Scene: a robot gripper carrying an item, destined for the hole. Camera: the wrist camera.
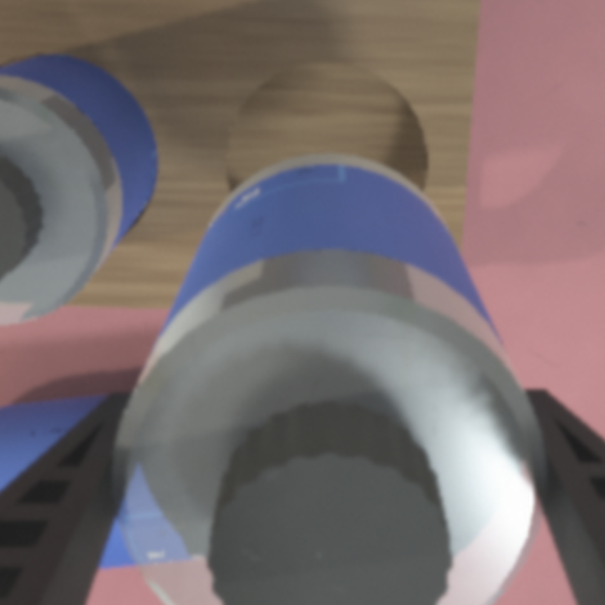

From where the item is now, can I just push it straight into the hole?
No. Shift the item 8.9 mm toward the top of the picture. Then push it straight in.

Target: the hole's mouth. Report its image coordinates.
(326, 165)

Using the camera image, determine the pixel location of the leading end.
(327, 280)

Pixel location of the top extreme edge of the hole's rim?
(326, 61)

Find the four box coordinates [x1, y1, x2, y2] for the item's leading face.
[209, 163, 446, 389]

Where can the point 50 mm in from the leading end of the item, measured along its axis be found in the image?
(328, 387)

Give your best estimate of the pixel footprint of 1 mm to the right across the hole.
3.9

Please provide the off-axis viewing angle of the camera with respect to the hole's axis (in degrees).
11°

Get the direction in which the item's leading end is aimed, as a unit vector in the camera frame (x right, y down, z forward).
[0.00, -0.33, 0.94]

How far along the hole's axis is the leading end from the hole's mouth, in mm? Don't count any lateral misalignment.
Unclear when looking along the axis: roughly 59 to 85 mm. A side view would help.

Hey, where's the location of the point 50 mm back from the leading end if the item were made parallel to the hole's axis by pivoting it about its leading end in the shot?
(328, 387)

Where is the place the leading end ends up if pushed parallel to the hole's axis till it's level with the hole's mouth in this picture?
(326, 199)
